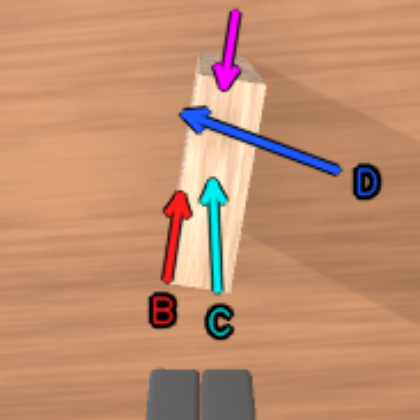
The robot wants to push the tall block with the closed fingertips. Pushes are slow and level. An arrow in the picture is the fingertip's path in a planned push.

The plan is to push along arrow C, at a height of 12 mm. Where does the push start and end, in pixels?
From (217, 289) to (212, 182)

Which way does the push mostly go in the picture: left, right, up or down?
up

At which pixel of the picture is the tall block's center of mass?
(212, 152)

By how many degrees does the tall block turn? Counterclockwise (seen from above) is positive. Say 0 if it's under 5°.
0
